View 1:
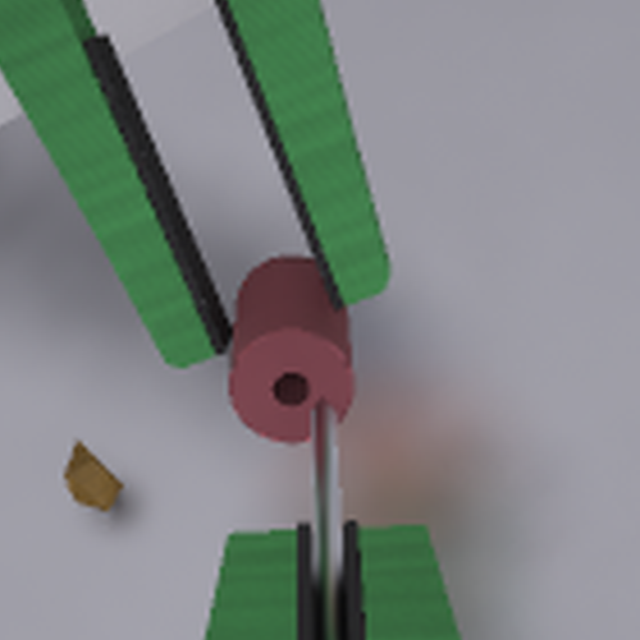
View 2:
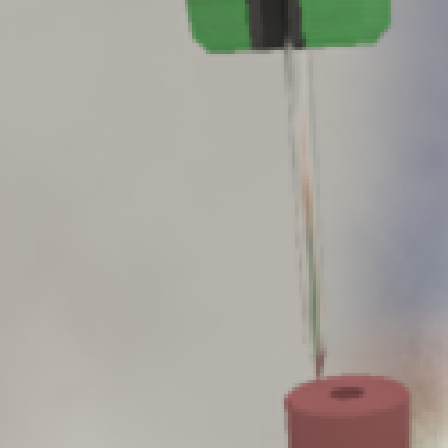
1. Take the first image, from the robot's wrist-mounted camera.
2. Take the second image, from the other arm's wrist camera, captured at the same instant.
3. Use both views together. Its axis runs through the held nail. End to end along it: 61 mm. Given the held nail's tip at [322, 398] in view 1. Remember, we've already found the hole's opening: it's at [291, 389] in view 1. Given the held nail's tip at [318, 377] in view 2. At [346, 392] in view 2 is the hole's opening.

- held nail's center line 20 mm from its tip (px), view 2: [307, 206]
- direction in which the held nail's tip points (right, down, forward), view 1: [-0.02, -0.59, 0.81]
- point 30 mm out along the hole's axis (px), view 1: [291, 525]
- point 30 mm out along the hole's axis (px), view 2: [333, 126]

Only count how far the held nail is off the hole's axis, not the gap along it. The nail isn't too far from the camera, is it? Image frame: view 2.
Yes, it is.

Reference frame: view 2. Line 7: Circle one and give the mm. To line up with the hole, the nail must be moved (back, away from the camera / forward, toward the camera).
Forward, toward the camera, 1.7 mm
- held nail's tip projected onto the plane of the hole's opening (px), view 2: [319, 390]
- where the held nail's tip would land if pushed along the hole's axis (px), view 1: [322, 391]

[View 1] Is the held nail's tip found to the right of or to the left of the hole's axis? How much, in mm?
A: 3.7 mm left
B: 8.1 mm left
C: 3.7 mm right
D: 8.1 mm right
C

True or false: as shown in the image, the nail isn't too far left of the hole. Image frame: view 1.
True
